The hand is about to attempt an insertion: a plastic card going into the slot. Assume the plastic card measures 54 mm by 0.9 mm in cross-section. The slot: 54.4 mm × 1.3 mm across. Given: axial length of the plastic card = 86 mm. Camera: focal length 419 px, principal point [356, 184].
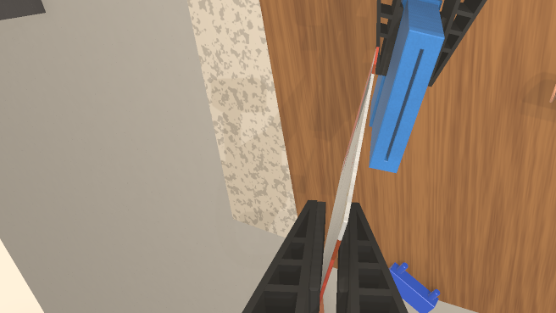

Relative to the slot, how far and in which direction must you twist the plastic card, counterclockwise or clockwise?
Twist it 2° counterclockwise.
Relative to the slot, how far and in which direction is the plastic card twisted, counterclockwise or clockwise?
It's twisted 2° clockwise.
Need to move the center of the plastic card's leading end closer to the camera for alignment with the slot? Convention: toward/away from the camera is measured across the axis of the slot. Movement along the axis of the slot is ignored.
No
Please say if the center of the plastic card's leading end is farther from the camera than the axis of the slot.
No
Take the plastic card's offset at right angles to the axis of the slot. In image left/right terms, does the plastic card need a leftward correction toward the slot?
No
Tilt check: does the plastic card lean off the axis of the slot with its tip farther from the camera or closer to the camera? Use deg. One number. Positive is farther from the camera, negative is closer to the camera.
+1
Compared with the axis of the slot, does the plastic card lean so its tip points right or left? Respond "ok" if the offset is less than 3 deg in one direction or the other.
ok
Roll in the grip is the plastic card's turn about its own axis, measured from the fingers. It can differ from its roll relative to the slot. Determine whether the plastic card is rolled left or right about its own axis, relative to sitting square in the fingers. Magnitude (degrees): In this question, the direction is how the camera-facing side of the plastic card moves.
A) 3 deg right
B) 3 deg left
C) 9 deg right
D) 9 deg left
C
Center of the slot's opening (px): [402, 111]
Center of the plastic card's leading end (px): [359, 110]
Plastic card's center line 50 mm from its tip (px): [341, 195]
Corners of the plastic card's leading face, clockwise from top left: [375, 50], [378, 50], [346, 159], [344, 159]
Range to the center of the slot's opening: 17.7 cm
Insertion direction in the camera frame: [0.08, -0.66, 0.75]
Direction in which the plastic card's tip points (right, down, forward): [0.11, -0.65, 0.75]
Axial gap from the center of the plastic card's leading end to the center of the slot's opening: 8 mm
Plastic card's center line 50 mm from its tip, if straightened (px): [348, 197]
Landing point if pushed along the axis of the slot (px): [360, 99]
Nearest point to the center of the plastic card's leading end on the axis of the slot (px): [402, 122]
